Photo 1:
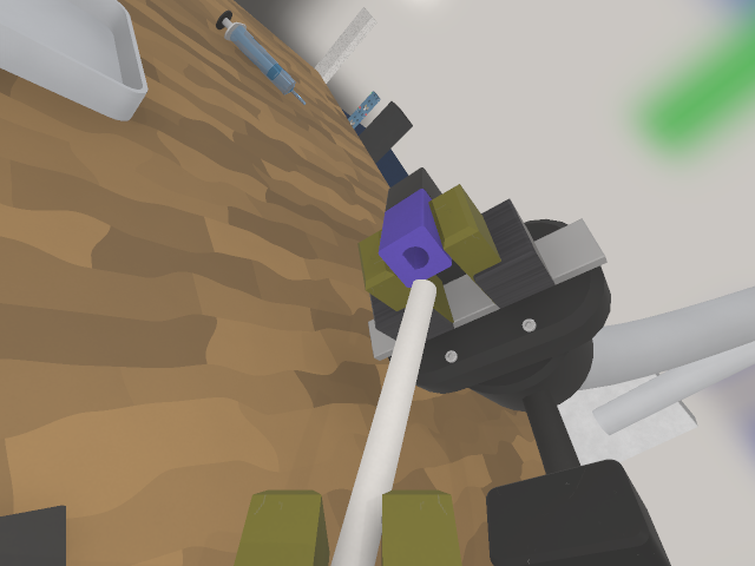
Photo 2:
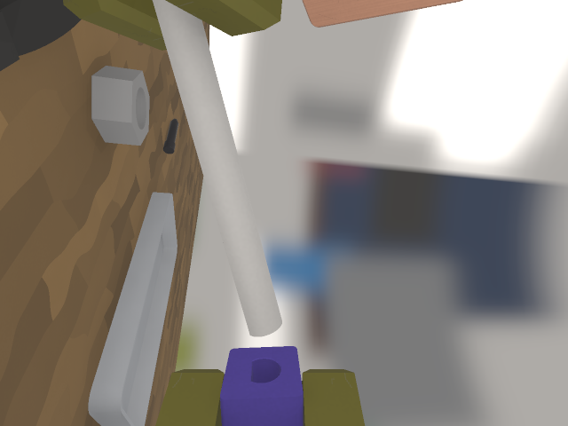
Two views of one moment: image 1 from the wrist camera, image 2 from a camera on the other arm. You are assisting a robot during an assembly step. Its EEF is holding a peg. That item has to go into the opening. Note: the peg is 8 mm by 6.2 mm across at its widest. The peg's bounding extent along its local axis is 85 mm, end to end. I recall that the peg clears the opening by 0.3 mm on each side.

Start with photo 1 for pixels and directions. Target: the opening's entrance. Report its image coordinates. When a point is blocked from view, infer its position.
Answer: (415, 258)
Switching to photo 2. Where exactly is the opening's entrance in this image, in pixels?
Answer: (262, 369)
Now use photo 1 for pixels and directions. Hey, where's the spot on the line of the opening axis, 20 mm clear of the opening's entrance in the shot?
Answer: (414, 297)
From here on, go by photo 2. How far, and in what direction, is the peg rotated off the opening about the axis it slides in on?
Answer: 19 degrees clockwise
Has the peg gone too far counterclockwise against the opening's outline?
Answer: No
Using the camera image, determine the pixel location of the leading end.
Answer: (264, 325)
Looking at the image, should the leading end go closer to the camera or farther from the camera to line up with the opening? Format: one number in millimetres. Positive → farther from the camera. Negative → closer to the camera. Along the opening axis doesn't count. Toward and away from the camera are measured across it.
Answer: 3.3
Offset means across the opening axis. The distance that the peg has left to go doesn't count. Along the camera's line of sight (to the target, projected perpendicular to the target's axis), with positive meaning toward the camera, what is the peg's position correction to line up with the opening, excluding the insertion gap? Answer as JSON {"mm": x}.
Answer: {"mm": -3.3}
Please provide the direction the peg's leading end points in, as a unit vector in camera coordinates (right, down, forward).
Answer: [0.24, 0.95, 0.18]
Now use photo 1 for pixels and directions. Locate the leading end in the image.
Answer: (423, 288)
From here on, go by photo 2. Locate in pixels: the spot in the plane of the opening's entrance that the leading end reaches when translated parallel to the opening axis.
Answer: (266, 379)
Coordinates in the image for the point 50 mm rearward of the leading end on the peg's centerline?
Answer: (199, 93)
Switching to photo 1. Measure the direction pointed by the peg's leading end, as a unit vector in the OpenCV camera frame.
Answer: [0.26, -0.68, 0.68]
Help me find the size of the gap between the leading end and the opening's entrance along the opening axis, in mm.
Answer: 13.2 mm
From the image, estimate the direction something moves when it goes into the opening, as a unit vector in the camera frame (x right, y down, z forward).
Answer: [0.09, -0.60, 0.80]
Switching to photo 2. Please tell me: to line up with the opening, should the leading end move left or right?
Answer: left
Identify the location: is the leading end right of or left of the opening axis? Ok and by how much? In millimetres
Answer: right, 0.8 mm
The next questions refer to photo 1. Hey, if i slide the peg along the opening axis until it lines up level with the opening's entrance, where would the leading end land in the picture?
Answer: (423, 264)
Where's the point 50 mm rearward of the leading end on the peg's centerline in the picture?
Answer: (381, 451)
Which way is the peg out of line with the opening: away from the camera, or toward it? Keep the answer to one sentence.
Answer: It is out of line away from the camera.
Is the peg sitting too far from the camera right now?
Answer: Yes
